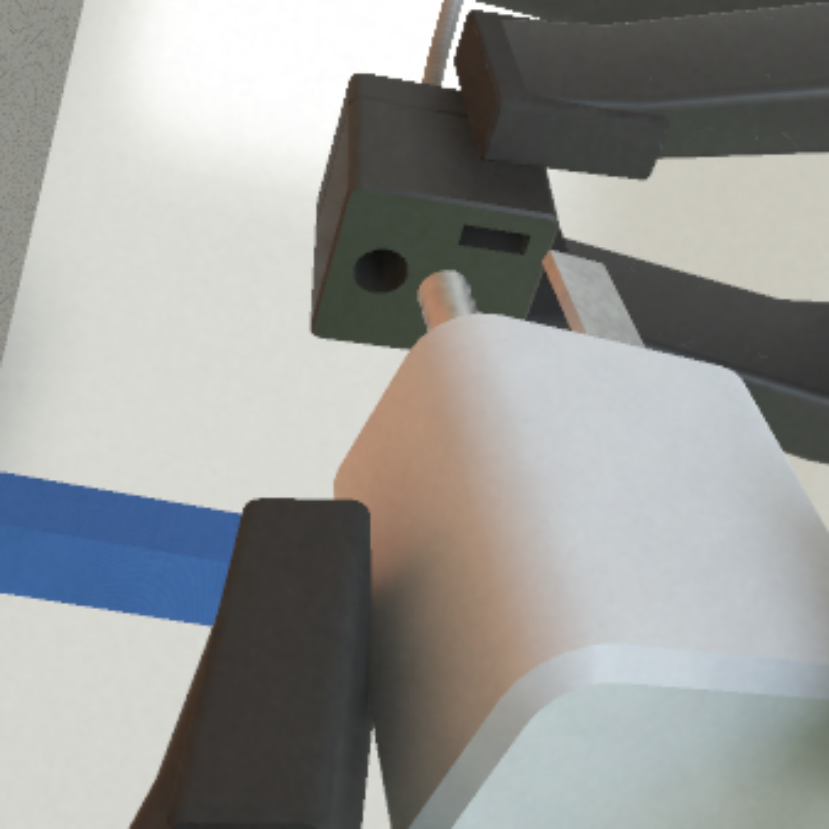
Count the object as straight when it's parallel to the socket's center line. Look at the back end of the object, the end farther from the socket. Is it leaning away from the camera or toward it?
Away
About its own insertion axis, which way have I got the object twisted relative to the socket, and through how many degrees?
Clockwise, through 13 degrees.
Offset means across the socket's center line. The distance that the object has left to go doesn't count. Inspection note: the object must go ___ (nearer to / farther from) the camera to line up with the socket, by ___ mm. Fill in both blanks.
Farther from, 9 mm
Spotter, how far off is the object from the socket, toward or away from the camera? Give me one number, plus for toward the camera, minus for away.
+9 mm
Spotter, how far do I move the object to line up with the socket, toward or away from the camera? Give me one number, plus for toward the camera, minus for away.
-9 mm
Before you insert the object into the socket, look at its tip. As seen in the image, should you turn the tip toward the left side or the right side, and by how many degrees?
The right side, 9 degrees
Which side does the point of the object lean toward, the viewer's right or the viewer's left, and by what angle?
The viewer's left, 9°
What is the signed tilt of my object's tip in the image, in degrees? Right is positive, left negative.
-9°
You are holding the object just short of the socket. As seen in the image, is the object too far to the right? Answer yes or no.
Yes
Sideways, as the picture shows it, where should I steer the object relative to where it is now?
Further left
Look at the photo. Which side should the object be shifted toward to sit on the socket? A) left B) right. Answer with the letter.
A
